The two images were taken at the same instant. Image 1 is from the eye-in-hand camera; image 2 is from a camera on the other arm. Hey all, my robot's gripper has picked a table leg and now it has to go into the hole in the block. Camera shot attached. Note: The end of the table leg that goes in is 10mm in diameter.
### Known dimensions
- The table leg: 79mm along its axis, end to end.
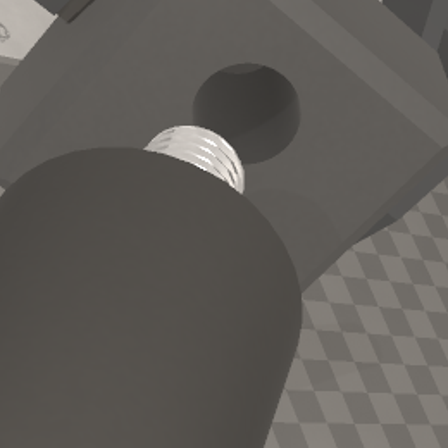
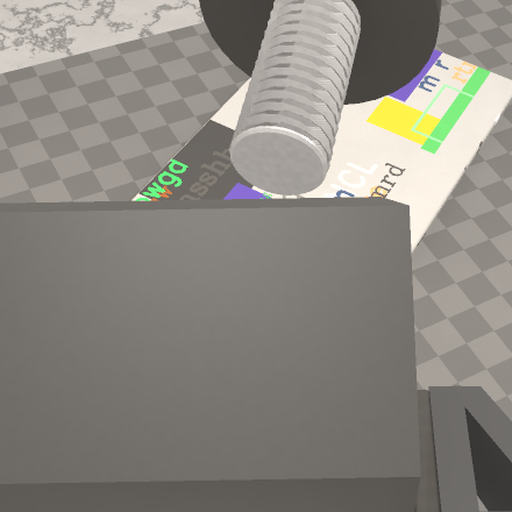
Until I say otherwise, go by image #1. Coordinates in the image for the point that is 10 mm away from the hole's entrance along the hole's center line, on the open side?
x=250, y=162
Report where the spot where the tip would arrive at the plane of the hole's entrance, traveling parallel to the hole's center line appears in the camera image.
x=191, y=114
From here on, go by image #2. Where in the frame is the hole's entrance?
x=223, y=259
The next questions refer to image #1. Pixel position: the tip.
x=192, y=172
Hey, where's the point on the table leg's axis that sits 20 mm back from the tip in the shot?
x=142, y=287
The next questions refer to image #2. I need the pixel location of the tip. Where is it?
x=277, y=165
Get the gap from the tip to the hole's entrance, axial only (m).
0.0121
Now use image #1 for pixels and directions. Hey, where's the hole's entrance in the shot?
x=246, y=115
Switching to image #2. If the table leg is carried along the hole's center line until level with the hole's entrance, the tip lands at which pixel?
x=274, y=276
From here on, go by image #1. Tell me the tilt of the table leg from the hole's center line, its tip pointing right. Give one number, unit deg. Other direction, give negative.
+12
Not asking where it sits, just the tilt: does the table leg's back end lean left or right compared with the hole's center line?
Left
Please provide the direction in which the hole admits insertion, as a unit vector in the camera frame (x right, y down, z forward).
[-0.02, -0.62, 0.79]
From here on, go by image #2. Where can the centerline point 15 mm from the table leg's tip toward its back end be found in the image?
x=306, y=59
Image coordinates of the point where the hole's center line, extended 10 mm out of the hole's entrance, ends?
x=228, y=164
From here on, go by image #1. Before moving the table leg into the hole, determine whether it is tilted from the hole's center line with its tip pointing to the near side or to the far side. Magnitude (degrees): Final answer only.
1° to the far side
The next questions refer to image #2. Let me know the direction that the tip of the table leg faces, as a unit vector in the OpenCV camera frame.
[-0.15, 0.83, -0.54]
